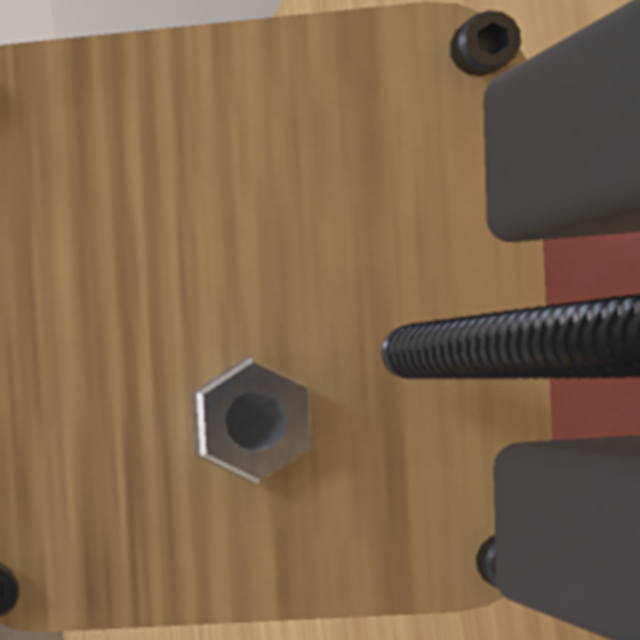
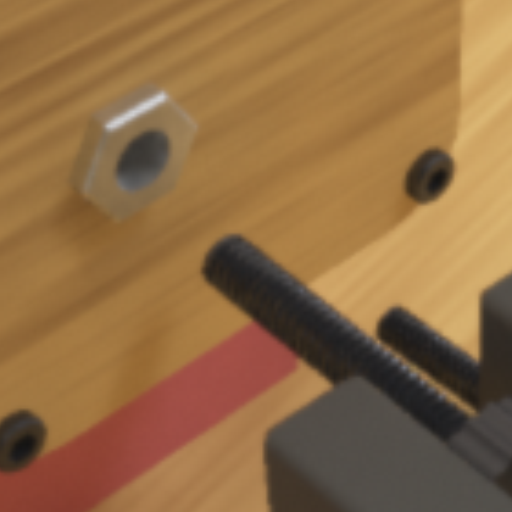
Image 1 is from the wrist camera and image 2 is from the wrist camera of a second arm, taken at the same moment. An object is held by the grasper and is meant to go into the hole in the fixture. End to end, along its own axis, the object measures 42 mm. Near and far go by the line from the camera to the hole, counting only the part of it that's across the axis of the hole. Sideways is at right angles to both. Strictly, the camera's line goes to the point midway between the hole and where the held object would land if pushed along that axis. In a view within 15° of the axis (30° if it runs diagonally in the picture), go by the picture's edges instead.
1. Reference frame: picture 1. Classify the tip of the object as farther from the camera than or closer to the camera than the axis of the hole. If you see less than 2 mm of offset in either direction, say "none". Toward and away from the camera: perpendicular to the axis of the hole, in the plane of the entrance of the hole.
Farther
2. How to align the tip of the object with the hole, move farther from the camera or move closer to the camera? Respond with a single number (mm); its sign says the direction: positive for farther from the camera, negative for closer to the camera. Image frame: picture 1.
-14.7
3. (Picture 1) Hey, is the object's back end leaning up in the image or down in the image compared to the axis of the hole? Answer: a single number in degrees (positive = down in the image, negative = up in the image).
2
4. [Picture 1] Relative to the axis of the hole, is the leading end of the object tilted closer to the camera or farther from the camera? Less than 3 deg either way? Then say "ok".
ok
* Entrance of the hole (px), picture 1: (256,420)
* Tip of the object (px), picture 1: (408,351)
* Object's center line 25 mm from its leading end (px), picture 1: (609,337)
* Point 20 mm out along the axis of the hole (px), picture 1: (353,424)
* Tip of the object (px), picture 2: (223,258)
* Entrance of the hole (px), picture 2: (143,160)
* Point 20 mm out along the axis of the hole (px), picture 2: (285,267)
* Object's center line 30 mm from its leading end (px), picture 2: (429,423)
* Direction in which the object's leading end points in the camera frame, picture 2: [-0.64, -0.46, 0.61]
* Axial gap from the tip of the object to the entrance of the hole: 2.8 mm
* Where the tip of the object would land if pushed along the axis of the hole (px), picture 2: (205,243)
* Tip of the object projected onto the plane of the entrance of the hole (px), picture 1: (393,353)
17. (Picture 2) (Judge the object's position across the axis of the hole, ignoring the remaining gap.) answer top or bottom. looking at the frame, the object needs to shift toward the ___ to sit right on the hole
top
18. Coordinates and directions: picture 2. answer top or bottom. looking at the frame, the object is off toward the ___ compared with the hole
bottom
